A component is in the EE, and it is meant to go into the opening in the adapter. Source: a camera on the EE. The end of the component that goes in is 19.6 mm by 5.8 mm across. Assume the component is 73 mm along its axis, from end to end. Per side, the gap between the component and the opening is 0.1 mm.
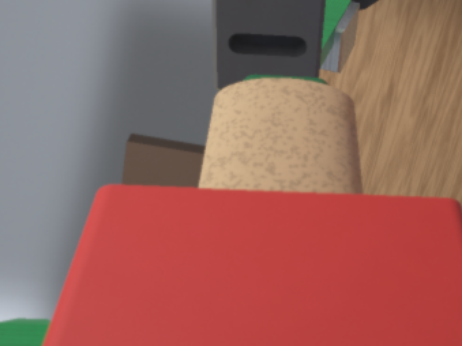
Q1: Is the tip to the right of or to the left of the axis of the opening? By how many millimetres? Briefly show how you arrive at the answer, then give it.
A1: Tip at (285, 85), opening at (267, 45)
Gap along the axis ≈ 21.6 mm
Pushed straight in, it lands at (288, 39)
Its miss has a component of 20.0 px to the right
Scale that way ≈ 4.01 px/mm
Offset = 20.0 / 4.01 = 5.0 mm
=> right, 5.0 mm

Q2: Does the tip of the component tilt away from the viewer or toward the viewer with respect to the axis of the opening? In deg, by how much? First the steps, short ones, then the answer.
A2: If it were straight, the component would be seen about 33° from end-on
It's seen about 38° from end-on
Its back end leans 38 - 33 = 5° away from the viewer, so its tip points toward the viewer
=> toward, 5°

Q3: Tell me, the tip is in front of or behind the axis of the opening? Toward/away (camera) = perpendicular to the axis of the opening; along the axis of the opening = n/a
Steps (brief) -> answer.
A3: Tip at (285, 85), opening at (267, 45)
Gap along the axis ≈ 21.6 mm
Pushed straight in, it lands at (288, 39)
Its miss has a component of 7.6 px toward the viewer
Scale that way ≈ 3.51 px/mm
Offset = 7.6 / 3.51 = 2.2 mm
=> in front

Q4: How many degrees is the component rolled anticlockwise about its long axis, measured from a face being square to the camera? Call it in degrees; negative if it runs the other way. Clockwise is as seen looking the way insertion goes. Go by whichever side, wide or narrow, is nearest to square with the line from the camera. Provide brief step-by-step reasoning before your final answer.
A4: Across its tip, its midline runs from (243, 83) to (327, 88)
Square to the camera, that would run from (243, 84) to (327, 87)
So it's rolled about 1° clockwise
=> -1
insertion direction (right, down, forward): [-0.02, -0.54, 0.84]
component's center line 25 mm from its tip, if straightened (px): (282, 158)
